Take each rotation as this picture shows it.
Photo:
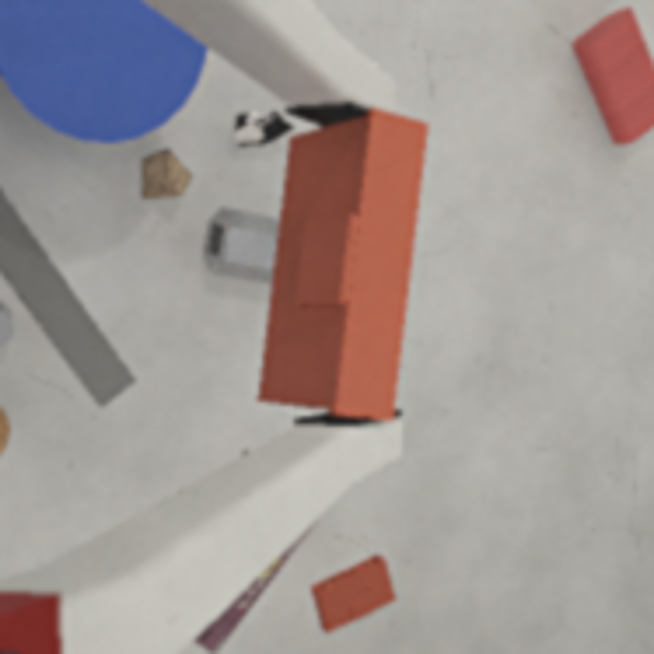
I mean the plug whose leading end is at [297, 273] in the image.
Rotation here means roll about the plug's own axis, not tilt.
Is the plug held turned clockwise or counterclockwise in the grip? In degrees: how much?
clockwise, 9°
